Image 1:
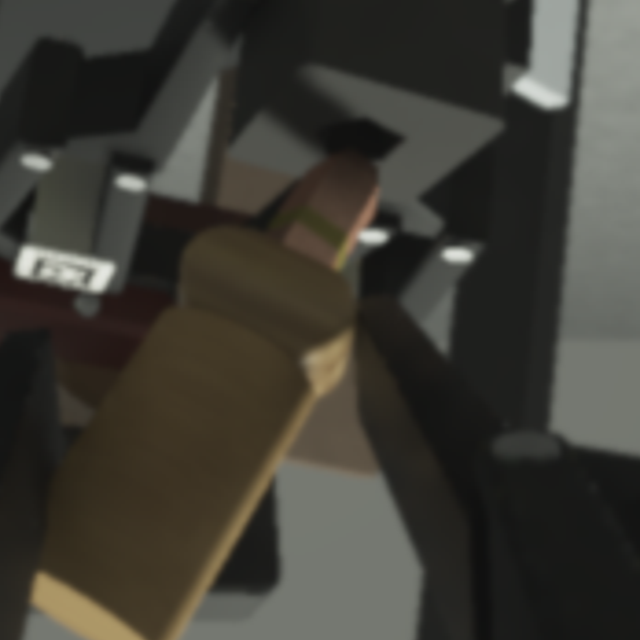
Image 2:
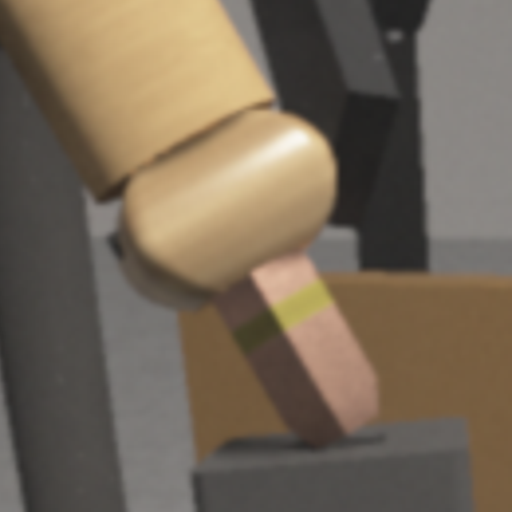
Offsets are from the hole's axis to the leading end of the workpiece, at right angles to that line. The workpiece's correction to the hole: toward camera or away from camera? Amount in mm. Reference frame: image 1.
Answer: Toward camera, 4 mm.
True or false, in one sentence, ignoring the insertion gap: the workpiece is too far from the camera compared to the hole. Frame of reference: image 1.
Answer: True, it is too far from the camera.
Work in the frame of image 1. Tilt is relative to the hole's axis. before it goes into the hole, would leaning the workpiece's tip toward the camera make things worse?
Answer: no
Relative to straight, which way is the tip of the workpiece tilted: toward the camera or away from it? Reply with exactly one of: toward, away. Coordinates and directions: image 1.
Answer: away
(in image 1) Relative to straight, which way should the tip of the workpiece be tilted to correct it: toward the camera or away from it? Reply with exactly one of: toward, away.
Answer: toward
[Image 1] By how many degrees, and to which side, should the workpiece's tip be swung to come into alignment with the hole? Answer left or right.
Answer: 22 degrees, left
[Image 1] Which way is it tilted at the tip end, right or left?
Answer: right
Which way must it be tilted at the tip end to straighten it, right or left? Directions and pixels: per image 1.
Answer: left
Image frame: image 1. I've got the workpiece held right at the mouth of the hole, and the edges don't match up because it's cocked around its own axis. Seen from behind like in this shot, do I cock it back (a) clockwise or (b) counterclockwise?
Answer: a
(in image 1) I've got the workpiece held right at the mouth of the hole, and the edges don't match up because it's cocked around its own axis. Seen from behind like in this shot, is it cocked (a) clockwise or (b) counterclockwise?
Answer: b
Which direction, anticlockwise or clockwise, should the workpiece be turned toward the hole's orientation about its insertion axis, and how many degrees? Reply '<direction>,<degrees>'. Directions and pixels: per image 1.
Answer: clockwise,21
